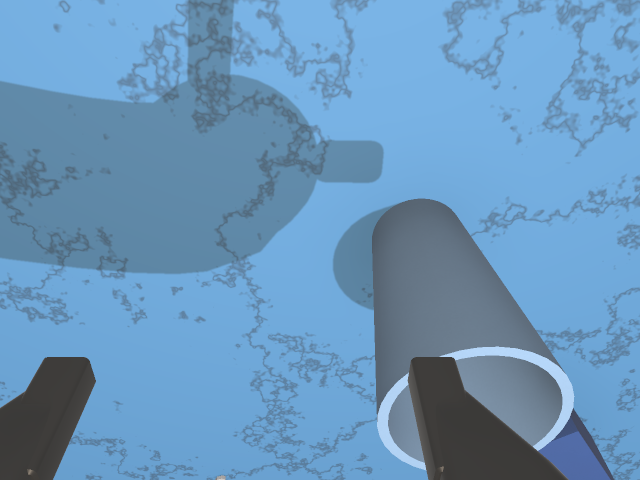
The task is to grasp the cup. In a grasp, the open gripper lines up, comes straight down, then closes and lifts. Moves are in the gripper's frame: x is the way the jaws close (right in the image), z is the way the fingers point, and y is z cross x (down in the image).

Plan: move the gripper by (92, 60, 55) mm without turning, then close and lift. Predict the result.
It's held firmly, and lifts cleanly.
